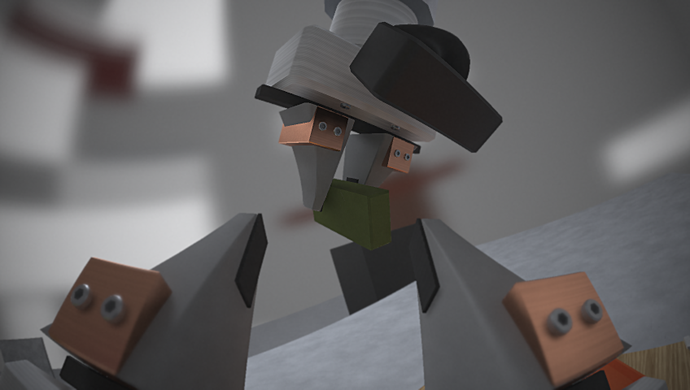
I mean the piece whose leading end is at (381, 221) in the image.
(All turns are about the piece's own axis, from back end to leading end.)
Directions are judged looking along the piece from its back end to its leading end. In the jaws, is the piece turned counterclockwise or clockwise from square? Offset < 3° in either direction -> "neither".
Clockwise
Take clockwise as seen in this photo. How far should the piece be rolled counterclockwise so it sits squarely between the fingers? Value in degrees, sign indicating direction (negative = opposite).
-22
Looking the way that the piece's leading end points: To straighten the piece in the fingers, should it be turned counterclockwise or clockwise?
Counterclockwise
